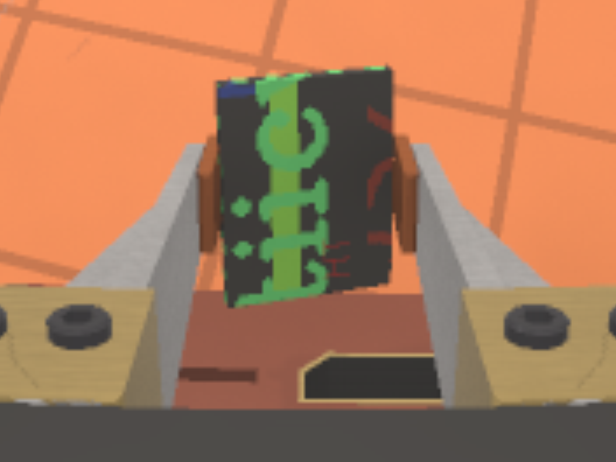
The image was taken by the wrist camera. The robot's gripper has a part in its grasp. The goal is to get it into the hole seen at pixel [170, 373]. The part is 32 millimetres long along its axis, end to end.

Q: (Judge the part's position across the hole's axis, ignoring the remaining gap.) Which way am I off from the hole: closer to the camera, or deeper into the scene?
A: Deeper into the scene.
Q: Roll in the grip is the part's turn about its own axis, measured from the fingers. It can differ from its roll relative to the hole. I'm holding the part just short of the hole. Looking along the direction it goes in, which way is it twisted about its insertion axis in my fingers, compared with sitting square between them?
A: Counterclockwise
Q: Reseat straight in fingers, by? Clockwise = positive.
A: +16.9°
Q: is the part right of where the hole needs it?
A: yes
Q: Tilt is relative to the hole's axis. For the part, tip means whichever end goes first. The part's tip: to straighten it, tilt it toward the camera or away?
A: Away, by 6.8°.
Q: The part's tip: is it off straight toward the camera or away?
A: Toward, by 6.8°.
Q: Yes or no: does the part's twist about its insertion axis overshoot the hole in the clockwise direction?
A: No
